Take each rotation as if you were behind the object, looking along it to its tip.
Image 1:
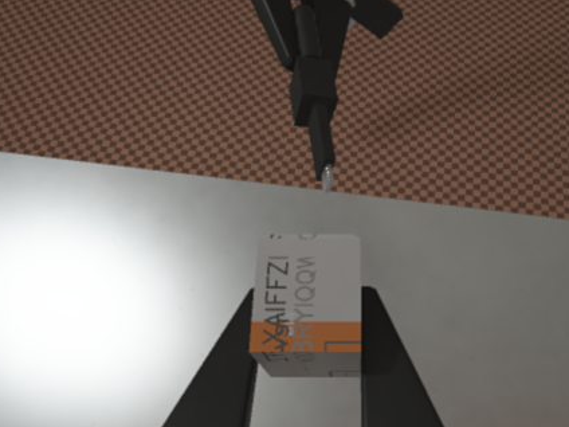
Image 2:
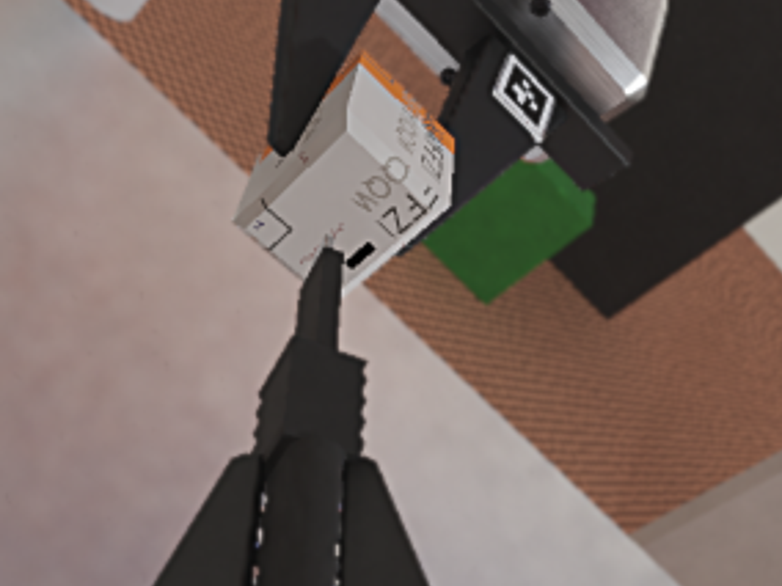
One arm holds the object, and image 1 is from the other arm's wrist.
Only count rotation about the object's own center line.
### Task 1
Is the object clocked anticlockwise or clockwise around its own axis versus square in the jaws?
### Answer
clockwise
